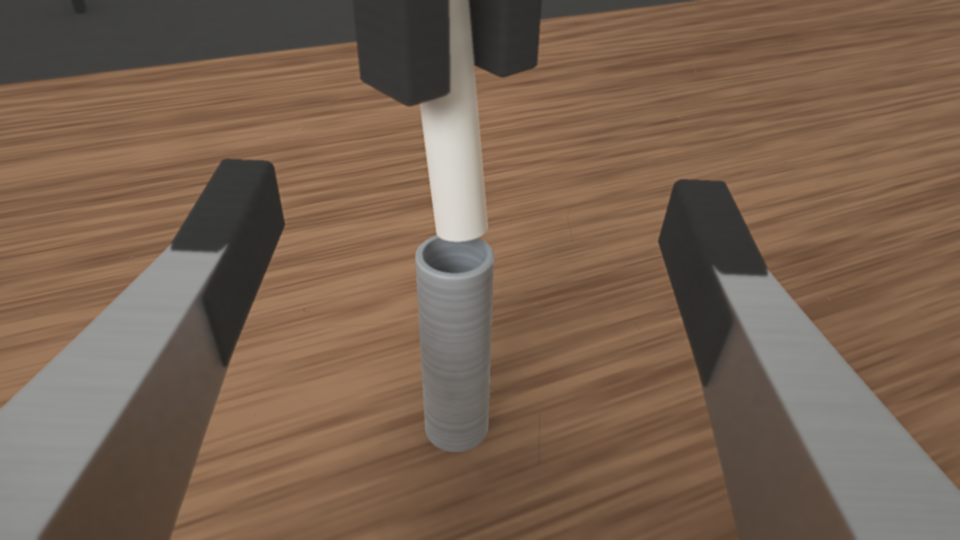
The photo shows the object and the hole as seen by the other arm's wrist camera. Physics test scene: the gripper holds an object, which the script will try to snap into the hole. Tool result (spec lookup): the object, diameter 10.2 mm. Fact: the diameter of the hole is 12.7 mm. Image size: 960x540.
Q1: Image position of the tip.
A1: [462, 229]
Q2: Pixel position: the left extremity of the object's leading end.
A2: [436, 231]
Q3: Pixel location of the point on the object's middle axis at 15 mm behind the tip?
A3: [454, 156]
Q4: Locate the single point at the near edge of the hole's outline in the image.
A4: [454, 273]
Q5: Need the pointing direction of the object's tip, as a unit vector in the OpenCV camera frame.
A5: [0.08, 0.87, 0.48]
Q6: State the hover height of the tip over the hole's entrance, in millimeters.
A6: 3.5 mm
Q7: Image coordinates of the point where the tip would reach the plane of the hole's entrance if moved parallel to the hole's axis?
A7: [462, 244]
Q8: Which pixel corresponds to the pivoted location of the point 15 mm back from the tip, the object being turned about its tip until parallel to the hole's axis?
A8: [462, 161]
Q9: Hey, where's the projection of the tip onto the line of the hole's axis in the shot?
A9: [454, 238]
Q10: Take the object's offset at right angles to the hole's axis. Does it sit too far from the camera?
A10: Yes.
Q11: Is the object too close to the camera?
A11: No.
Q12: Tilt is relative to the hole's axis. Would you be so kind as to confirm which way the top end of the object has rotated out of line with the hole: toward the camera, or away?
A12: Away
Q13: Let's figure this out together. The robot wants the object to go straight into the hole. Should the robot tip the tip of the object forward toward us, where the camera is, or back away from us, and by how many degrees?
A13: Back away from us, 9 degrees.
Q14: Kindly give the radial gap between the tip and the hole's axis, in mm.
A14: 3.5 mm
